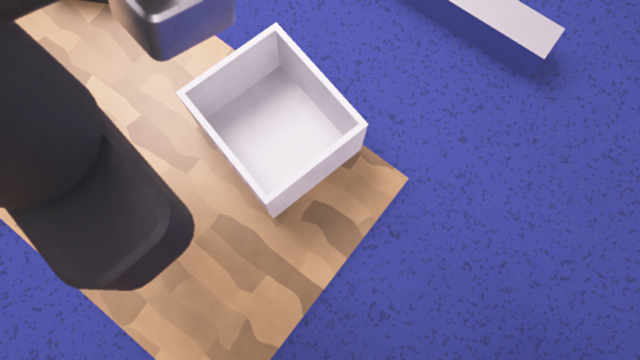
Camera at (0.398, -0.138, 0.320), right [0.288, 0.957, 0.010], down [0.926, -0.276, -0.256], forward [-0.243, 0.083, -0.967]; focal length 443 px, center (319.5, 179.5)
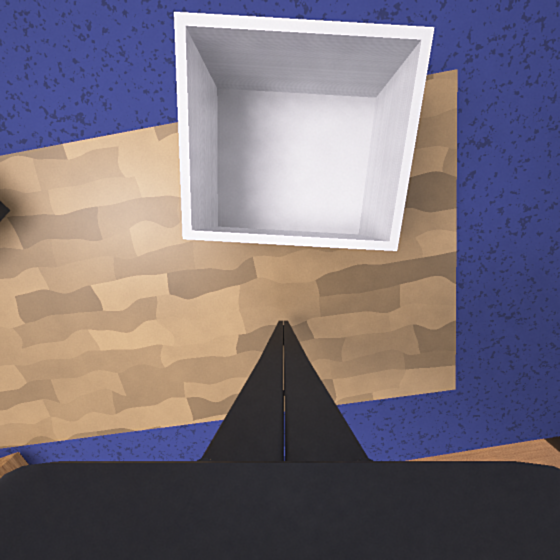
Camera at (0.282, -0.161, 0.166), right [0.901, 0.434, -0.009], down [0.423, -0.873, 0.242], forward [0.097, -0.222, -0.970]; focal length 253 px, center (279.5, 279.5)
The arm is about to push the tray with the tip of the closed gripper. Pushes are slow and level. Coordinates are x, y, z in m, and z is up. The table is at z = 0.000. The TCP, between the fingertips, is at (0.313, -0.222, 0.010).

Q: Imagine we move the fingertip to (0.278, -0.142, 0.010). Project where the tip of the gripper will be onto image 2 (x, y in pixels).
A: (290, 183)

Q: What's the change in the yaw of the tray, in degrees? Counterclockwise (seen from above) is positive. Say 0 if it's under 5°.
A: 0

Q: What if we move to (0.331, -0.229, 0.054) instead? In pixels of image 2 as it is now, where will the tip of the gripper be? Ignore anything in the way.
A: (310, 383)
